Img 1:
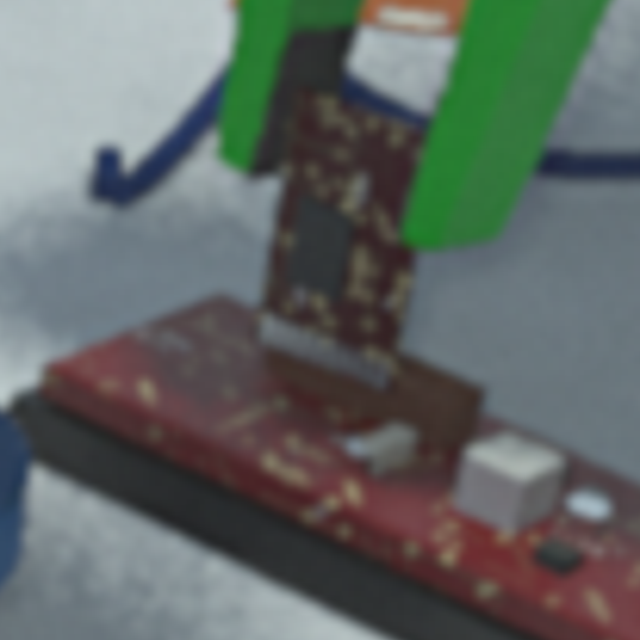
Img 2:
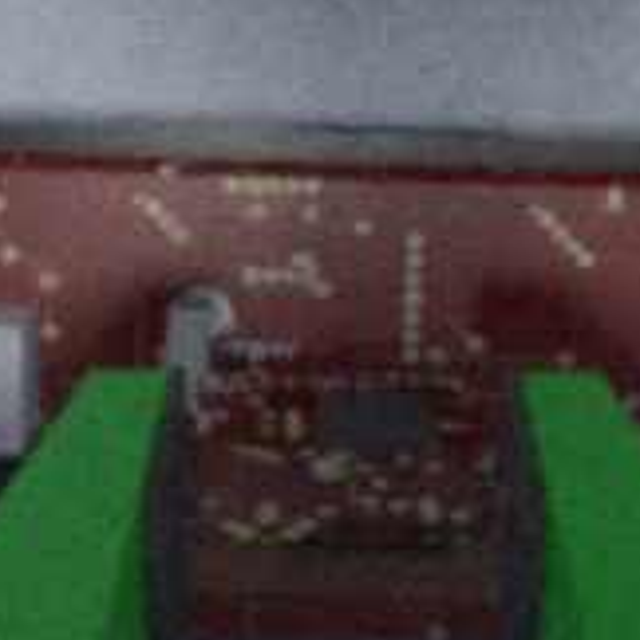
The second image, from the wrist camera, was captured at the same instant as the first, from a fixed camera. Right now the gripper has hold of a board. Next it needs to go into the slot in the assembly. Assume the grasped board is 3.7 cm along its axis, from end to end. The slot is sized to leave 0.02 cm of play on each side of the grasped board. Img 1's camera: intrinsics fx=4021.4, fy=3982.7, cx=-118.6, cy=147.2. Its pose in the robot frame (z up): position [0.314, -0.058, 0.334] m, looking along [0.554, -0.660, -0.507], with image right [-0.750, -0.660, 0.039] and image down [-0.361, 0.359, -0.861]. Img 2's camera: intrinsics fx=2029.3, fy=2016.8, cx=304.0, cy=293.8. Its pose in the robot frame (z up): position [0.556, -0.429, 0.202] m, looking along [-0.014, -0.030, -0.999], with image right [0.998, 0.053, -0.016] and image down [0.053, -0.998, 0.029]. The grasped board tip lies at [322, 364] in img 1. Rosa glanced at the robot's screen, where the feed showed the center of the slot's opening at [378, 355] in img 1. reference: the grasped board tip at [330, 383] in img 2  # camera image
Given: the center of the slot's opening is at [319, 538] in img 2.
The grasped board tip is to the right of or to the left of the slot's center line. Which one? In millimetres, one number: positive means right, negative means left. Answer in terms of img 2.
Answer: 0.4
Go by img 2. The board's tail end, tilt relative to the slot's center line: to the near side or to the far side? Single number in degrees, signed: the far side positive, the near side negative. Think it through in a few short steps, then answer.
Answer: Tip at [330, 383]
30 mm back along its center line: [344, 496]
If it were straight, that would be at [326, 495]
The difference has a component of 0.5 px to the far side
At about 14.35 px/mm, that's 0.5 / 14.35 = 0.0 mm
Its tail end leans asin(0.0 / 30) = 0° that way
Answer: 0
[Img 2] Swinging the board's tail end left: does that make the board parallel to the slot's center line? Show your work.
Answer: Tip at [330, 383]
30 mm back along its center line: [344, 496]
If it were straight, that would be at [326, 495]
The difference has a component of 17.4 px right
At about 15.08 px/mm, that's 17.4 / 15.08 = 1.2 mm
Its tail end leans asin(1.2 / 30) = 2° that way, so its tip points left
Answer: yes
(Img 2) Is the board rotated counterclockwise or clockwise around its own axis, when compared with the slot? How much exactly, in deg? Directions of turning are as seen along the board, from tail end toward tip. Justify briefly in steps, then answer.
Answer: Across its tip, its midline runs from [198, 383] to [462, 382]
Matched to the slot, that would run from [198, 380] to [461, 386]
So it's rolled about 1° counterclockwise
Answer: counterclockwise, 1 degree
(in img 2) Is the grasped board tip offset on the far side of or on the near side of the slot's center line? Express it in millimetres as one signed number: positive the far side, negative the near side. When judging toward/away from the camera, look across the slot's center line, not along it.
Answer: -14.1
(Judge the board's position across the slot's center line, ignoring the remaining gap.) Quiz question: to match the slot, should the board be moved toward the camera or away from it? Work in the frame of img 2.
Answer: Away from it
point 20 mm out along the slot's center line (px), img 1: [408, 223]
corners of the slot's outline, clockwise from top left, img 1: [309, 327], [317, 324], [448, 383], [441, 387]
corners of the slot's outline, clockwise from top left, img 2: [189, 523], [449, 532], [448, 553], [189, 545]
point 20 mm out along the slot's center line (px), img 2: [315, 626]
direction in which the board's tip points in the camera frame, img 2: [-0.02, -0.21, 0.98]
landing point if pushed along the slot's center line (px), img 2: [330, 376]
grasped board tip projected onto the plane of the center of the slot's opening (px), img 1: [319, 379]
